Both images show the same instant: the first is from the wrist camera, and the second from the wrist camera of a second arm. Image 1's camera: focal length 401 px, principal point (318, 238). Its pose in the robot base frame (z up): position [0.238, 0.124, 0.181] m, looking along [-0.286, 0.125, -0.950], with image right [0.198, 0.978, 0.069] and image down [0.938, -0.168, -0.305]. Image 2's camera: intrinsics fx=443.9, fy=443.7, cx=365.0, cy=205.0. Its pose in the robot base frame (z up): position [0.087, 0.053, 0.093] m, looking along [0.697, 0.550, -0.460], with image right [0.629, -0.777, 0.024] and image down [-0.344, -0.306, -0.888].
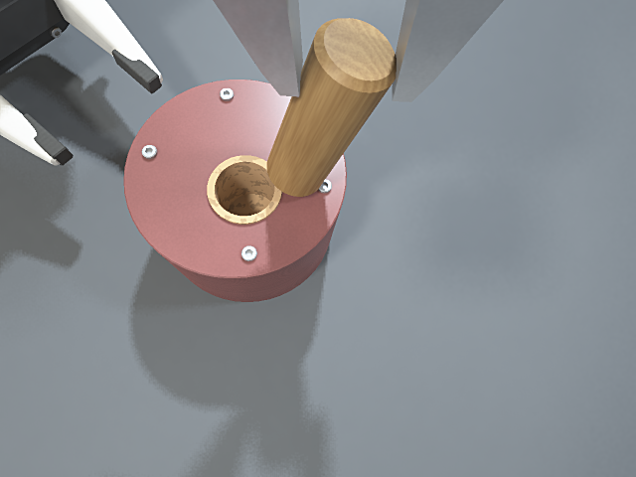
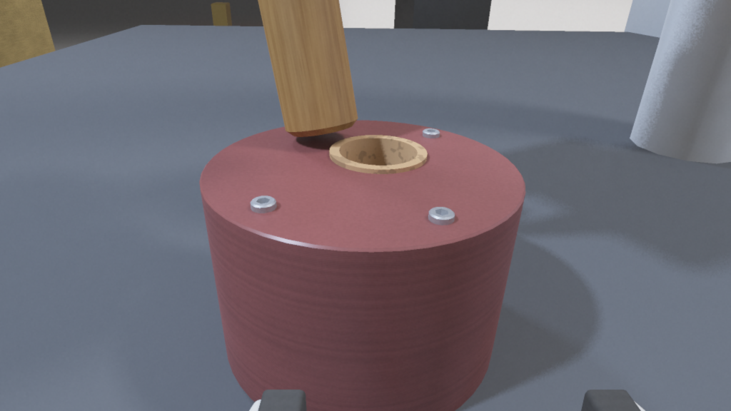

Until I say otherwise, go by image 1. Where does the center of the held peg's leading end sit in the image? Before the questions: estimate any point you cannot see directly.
(294, 172)

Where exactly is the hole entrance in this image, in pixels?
(244, 188)

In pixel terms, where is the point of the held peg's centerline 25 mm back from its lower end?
(316, 131)

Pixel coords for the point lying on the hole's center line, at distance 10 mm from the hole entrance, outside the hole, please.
(241, 175)

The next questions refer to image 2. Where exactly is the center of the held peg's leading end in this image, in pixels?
(323, 130)

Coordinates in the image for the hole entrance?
(378, 150)

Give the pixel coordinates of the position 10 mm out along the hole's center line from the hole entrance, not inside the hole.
(379, 113)

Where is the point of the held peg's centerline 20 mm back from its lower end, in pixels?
(309, 56)

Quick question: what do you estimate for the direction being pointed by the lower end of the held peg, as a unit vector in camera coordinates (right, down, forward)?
[0.15, 0.94, 0.31]

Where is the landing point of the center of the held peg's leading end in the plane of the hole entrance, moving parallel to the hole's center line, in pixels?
(323, 137)

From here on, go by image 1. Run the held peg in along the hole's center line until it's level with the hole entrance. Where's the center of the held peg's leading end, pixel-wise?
(294, 174)

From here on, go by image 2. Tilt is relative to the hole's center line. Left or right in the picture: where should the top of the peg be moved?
Right

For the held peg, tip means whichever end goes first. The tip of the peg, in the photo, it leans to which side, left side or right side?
right

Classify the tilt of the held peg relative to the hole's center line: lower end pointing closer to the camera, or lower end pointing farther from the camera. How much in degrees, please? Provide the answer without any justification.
10 deg closer

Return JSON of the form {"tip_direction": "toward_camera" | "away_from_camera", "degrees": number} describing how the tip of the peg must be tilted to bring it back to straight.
{"tip_direction": "away_from_camera", "degrees": 10}

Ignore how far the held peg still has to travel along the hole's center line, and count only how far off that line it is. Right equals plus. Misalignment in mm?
-15 mm

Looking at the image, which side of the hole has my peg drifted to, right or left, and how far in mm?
Left, 15 mm

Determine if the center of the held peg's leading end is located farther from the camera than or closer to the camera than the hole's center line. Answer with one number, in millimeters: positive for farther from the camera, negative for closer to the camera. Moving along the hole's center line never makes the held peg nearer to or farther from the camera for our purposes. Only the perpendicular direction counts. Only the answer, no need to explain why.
10

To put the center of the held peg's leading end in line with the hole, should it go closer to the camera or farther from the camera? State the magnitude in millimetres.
10 mm closer

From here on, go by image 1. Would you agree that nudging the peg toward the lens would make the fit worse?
No

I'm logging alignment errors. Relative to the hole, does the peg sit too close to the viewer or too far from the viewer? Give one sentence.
It sits too far from the viewer.
